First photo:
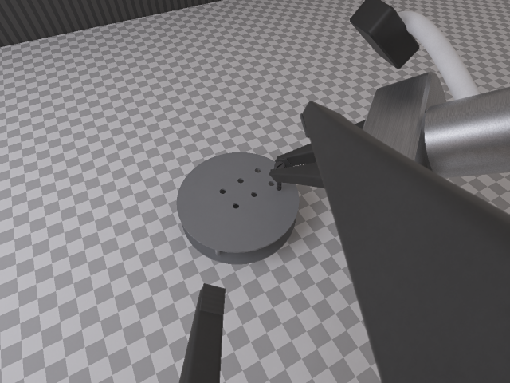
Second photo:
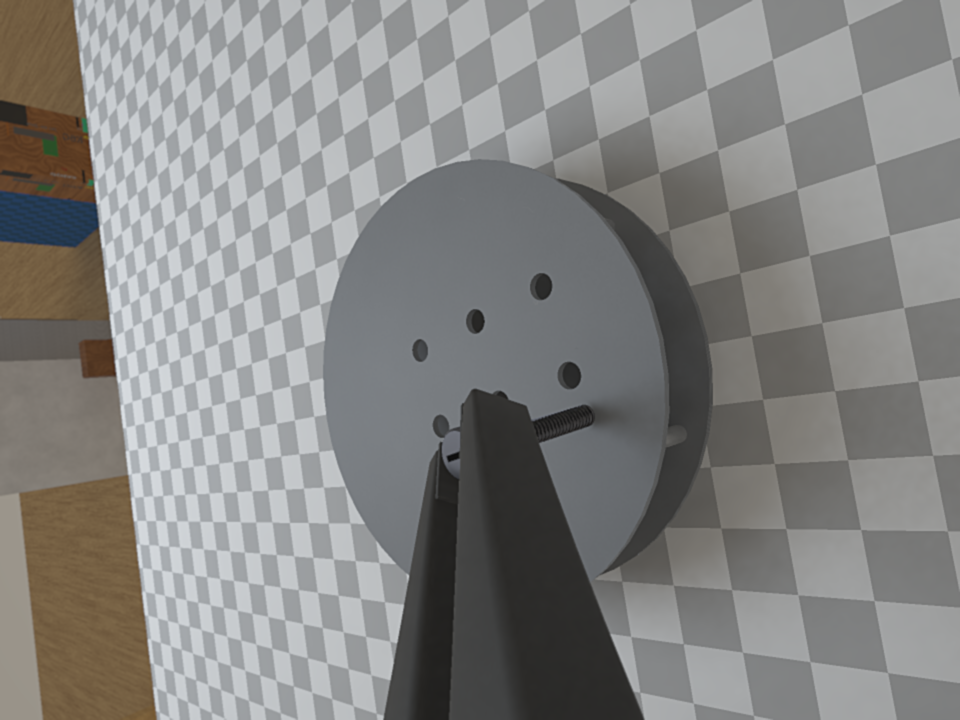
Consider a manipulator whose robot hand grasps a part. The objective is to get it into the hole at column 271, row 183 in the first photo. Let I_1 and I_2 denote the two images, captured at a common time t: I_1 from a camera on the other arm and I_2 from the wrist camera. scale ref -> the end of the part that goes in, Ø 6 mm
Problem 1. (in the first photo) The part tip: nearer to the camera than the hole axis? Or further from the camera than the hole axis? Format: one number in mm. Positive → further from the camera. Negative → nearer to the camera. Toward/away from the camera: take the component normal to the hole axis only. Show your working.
The first photo: tip at x=278, y=188, hole at x=271, y=183
The second photo: tip at x=585, y=415, hole at x=569, y=375
Let g be the gap along the axis, d the offset away from the first photo's camera, and s the offset to the right in the first photo
s ≈ 8.9 mm
In the first photo it looks -5.3 mm out along the axis: 0.63 g + 0.78 d - 0.02 s = -5.3
In the second photo it looks -3.1 mm out along the axis: 0.54 g - 0.44 d - 0.72 s = -3.1
Solving: g = 0.5 mm, d = -6.9 mm
So: -6.9
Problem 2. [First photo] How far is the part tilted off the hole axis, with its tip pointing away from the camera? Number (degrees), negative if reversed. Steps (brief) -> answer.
Tip at x=278, y=188
30 mm back along its center line: x=279, y=173
If it were straight, that would be at x=280, y=171
The difference has a component of 2.4 px nearer to the camera
At about 0.72 px/mm, that's 2.4 / 0.72 = 3.3 mm
Its rear end leans asin(3.3 / 30) = 6° that way, so its tip points further from the camera
So: +6
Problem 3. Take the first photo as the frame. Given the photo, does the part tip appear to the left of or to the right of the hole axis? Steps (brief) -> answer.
Tip at x=278, y=188, hole at x=271, y=183
Gap along the axis ≈ 0.5 mm
Pushed straight in, it lands at x=278, y=189
Its miss has a component of 7.9 px to the right
Scale that way ≈ 0.88 px/mm
Offset = 7.9 / 0.88 = 9.0 mm
So: right
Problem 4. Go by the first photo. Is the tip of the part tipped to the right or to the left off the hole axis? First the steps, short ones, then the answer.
Tip at x=278, y=188
30 mm back along its center line: x=279, y=173
If it were straight, that would be at x=280, y=171
The difference has a component of 1.1 px to the left
At about 0.96 px/mm, that's 1.1 / 0.96 = 1.1 mm
Its rear end leans asin(1.1 / 30) = 2° that way, so its tip points to the right
So: right
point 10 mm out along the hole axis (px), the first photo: x=271, y=177
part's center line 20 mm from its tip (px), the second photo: x=535, y=431
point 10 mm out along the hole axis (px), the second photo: x=547, y=378
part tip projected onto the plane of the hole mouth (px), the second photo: x=586, y=415
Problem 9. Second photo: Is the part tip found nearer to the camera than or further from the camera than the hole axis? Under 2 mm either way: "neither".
nearer
